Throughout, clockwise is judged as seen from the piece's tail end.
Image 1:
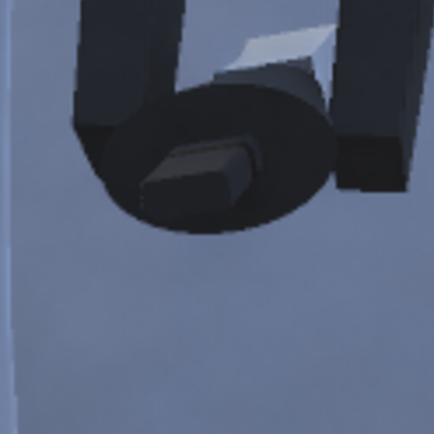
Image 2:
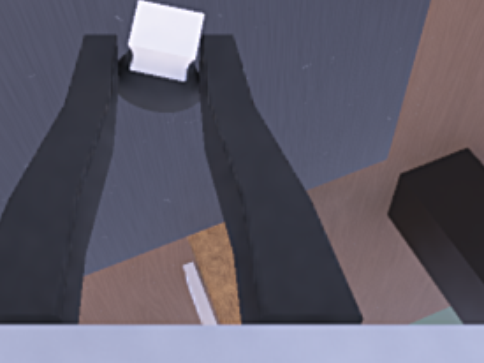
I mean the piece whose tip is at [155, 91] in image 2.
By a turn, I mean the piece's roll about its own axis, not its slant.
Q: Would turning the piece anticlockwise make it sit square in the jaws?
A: yes
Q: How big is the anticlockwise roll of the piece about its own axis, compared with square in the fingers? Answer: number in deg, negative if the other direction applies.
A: -12
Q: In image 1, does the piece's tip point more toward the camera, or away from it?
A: toward
